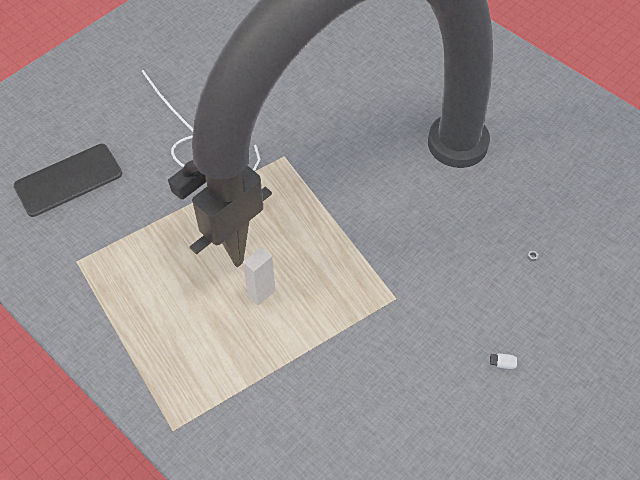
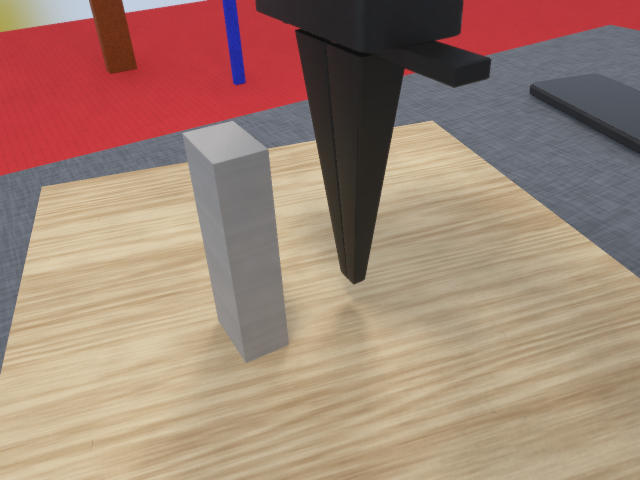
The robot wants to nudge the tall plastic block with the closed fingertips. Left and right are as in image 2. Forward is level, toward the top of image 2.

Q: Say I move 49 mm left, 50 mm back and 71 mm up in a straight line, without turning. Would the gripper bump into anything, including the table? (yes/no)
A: yes
